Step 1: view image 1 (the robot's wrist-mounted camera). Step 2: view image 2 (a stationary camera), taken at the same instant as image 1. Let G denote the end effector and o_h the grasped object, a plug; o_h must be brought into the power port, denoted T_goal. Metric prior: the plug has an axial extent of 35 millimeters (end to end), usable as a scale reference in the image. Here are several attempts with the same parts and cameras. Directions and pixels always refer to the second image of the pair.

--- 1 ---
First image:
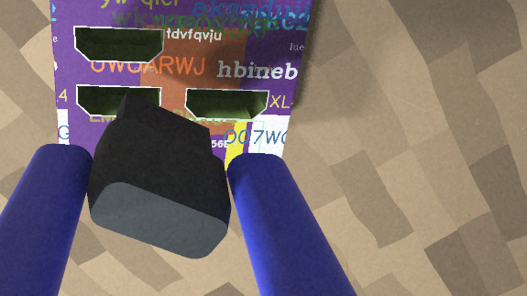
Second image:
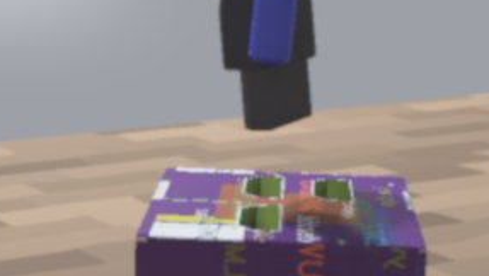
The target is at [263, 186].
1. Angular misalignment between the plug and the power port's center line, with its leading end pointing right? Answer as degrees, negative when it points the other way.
6.3

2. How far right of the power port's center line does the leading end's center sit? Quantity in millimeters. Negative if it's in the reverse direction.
3

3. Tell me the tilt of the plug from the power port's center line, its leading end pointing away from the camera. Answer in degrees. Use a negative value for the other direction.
-2.5
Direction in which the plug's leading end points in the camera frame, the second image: [0.08, 1.00, 0.04]

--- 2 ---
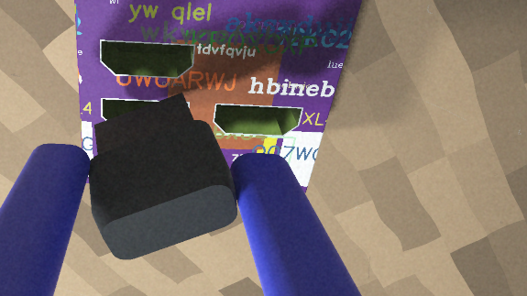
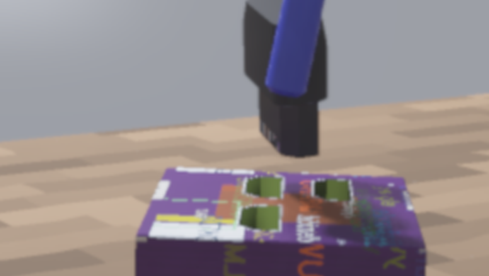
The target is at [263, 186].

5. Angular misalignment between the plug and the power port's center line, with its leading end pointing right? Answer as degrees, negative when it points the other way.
2.9

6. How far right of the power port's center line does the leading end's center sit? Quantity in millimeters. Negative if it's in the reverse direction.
5

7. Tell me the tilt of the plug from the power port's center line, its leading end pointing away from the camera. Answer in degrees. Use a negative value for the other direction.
11.0
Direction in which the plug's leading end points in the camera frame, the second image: [0.04, 0.96, 0.27]

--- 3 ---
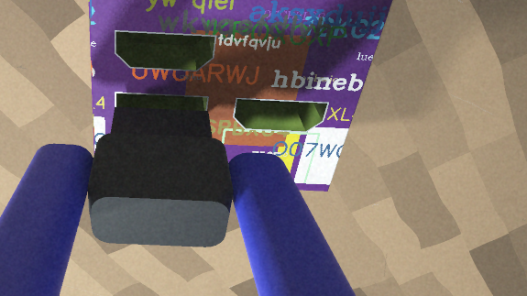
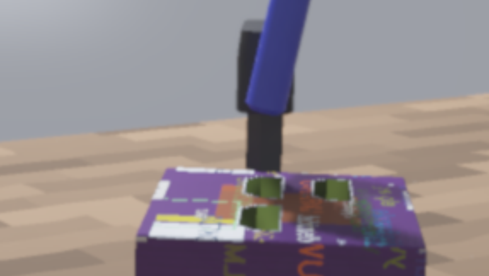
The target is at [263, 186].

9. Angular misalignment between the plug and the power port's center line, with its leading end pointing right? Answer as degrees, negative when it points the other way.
0.0

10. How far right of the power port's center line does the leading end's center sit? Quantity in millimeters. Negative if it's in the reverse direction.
0

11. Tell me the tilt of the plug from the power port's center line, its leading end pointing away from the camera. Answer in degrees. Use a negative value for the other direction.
0.0
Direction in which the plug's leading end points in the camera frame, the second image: [-0.02, 1.00, 0.09]
